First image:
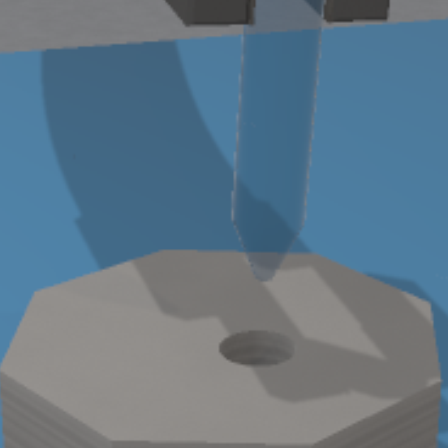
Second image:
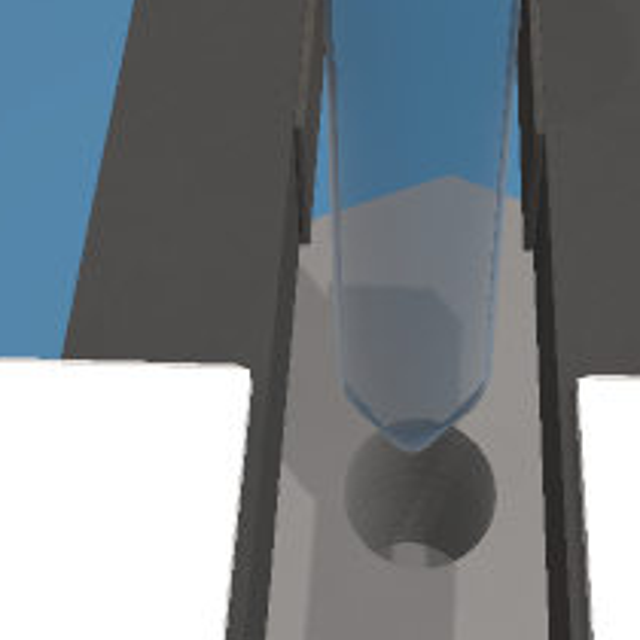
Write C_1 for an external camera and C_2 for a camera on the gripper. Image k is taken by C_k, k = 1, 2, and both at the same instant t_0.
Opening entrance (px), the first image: (258, 348)
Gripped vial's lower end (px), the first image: (263, 276)
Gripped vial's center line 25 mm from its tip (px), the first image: (271, 174)
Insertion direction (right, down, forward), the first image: [-0.05, 0.92, 0.39]
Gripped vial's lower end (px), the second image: (411, 435)
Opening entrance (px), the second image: (419, 491)
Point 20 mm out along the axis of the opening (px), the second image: (427, 412)
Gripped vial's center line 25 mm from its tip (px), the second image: (415, 298)
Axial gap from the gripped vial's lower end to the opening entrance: 16.9 mm
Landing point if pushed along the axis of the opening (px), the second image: (406, 500)
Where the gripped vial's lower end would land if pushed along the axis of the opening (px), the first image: (262, 344)

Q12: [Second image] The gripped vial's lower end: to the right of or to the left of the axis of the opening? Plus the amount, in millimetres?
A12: 1.4 mm left

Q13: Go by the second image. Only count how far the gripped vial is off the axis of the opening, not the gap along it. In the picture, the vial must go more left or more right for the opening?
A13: More right

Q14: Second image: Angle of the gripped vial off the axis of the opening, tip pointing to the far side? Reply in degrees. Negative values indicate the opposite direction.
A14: -5

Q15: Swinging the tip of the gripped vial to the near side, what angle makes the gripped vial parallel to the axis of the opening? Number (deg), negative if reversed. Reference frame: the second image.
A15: -5

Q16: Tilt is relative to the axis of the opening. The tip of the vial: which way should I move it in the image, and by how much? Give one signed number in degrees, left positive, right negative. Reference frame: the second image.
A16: 2°

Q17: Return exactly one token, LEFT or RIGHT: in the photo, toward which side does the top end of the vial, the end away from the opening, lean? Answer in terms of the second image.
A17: LEFT

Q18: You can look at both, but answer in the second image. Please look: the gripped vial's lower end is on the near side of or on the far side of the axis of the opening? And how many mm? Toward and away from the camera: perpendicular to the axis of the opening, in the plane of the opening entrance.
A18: 1.2 mm to the near side

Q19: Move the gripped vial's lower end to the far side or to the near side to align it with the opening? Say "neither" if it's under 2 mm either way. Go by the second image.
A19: neither

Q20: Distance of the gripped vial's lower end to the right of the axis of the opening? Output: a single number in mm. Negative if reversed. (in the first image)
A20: +1.1

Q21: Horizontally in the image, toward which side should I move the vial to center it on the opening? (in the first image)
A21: The left.
